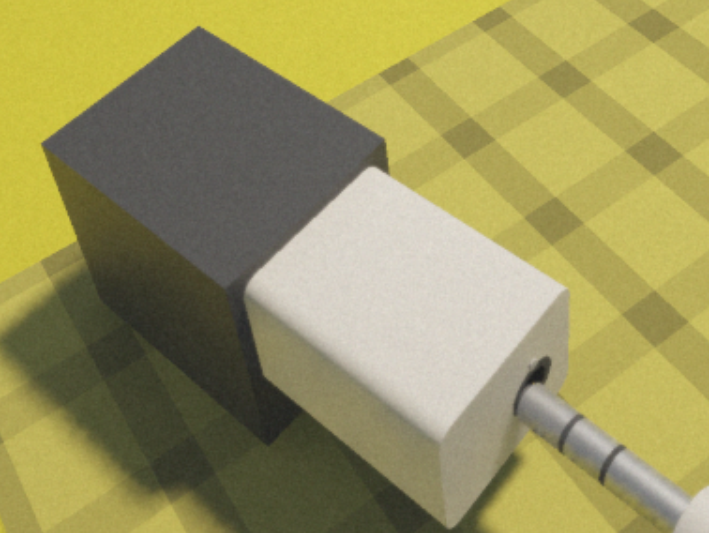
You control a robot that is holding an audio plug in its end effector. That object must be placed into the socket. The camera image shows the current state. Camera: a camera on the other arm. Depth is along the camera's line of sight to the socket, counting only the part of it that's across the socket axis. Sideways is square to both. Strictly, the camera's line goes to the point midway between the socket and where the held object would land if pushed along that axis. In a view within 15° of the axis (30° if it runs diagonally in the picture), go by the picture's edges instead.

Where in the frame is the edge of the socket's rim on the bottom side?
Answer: (520, 406)
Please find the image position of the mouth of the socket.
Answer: (532, 386)
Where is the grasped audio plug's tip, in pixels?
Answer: (525, 398)
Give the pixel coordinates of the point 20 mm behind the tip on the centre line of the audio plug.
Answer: (632, 479)
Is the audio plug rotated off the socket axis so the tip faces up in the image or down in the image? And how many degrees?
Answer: 2° up
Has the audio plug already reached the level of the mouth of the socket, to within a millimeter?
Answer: Yes
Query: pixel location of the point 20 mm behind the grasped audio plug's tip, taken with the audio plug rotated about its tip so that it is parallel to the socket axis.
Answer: (638, 479)
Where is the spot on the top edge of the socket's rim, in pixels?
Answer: (543, 366)
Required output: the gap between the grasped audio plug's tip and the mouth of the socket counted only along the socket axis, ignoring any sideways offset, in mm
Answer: 0.4
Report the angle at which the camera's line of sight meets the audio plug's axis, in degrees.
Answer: 65
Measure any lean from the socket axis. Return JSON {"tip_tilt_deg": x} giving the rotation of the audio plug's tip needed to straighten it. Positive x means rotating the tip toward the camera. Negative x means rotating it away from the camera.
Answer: {"tip_tilt_deg": 8}
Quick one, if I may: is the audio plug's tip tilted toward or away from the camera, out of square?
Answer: Away
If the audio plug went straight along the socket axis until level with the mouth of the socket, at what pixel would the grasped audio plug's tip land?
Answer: (523, 396)
